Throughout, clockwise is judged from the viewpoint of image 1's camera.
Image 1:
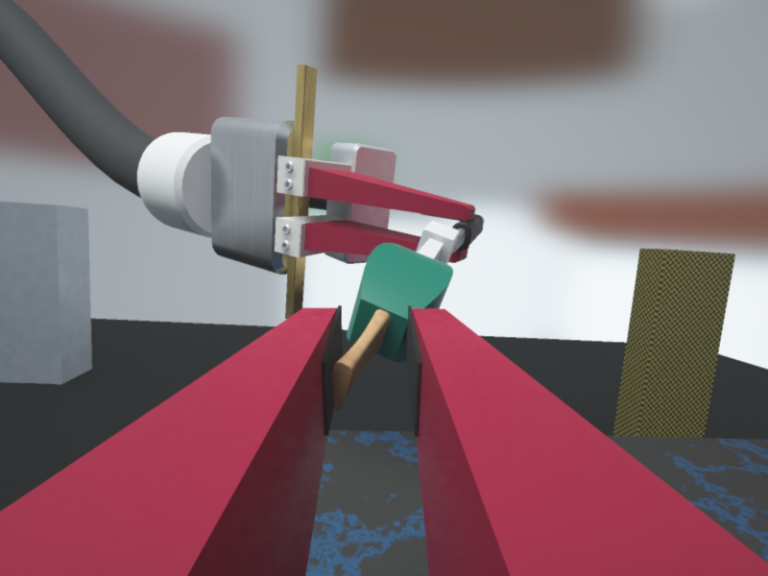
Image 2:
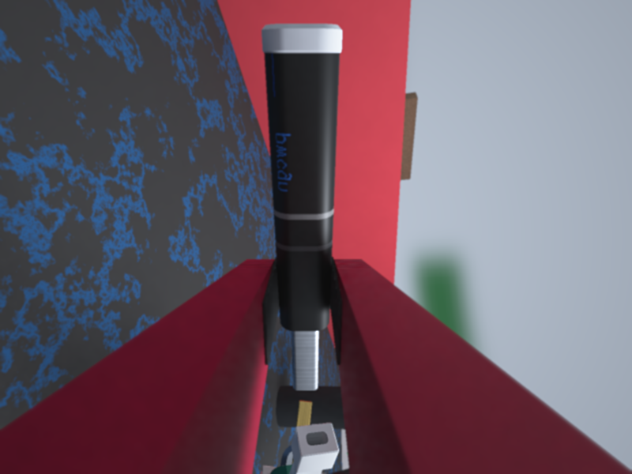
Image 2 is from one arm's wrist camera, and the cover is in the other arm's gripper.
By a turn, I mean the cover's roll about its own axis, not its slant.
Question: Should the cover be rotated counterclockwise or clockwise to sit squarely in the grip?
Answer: counterclockwise
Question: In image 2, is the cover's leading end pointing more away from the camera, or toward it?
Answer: toward
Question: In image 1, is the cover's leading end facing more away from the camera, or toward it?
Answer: away
